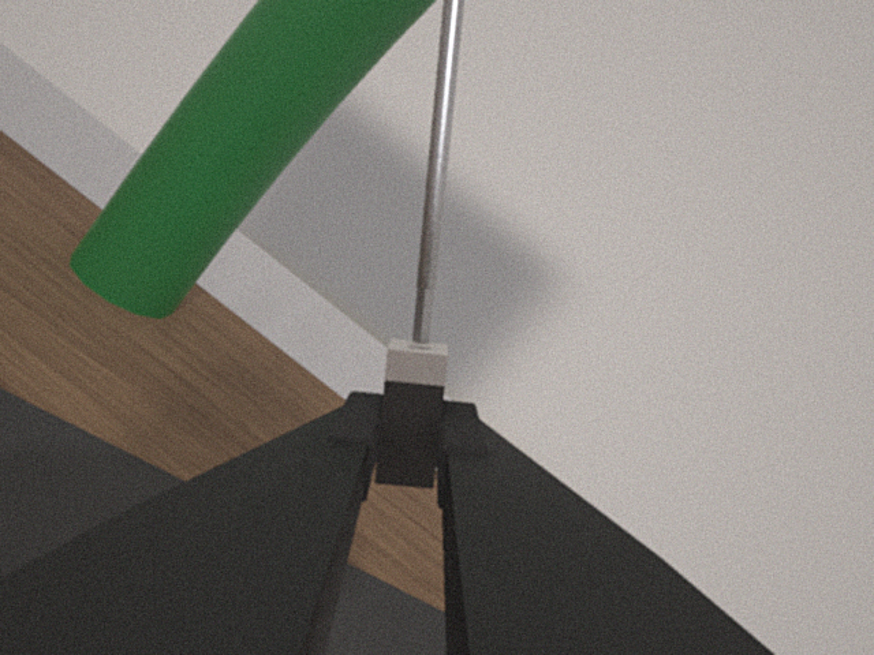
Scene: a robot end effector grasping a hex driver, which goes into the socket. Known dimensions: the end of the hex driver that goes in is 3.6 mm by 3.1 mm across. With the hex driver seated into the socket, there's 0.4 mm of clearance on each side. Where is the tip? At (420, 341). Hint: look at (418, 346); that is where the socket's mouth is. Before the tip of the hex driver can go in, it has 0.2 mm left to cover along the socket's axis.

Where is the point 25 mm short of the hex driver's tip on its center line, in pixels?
(434, 204)

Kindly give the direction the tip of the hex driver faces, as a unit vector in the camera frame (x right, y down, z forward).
[-0.10, 0.98, 0.16]

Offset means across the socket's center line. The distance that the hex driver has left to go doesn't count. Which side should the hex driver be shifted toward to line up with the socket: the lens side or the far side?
the lens side

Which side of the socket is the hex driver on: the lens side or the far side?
the far side

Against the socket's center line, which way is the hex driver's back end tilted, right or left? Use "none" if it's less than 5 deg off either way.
none

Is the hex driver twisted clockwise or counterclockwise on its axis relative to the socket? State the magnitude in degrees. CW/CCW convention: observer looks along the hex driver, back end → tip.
Unclear from this view: somewhere between 19 deg clockwise and 14 deg counterclockwise. I'd look again from closer, or from another side.
